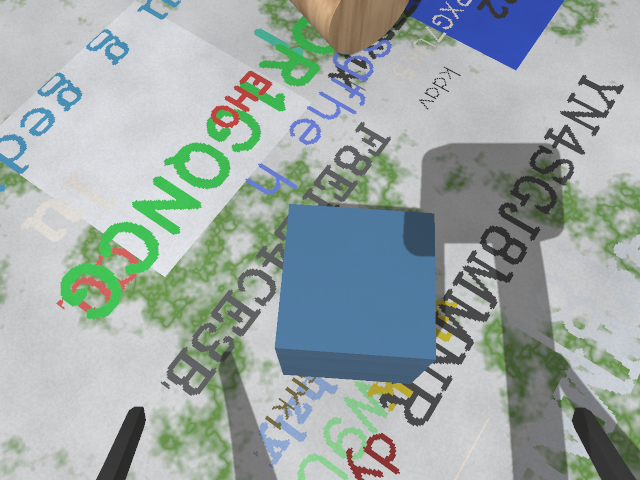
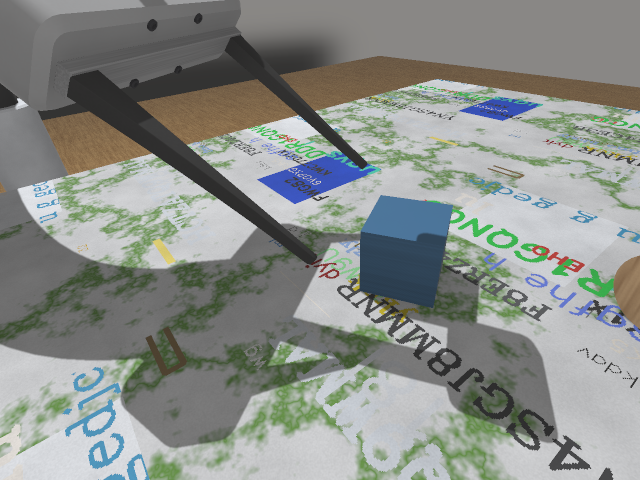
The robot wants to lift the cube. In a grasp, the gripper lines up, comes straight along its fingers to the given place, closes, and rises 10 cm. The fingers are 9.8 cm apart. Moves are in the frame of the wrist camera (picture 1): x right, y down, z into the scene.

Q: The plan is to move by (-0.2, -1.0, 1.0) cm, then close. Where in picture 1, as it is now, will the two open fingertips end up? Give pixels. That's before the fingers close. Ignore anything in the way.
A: (151, 360) and (548, 361)

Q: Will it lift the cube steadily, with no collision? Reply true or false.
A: false

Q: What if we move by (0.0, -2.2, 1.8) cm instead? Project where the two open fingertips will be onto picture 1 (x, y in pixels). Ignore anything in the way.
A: (166, 306) and (542, 307)

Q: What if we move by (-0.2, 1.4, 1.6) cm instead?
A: (157, 447) and (538, 447)

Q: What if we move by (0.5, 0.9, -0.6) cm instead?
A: (157, 465) and (608, 465)

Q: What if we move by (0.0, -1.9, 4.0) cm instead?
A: (186, 308) and (514, 309)
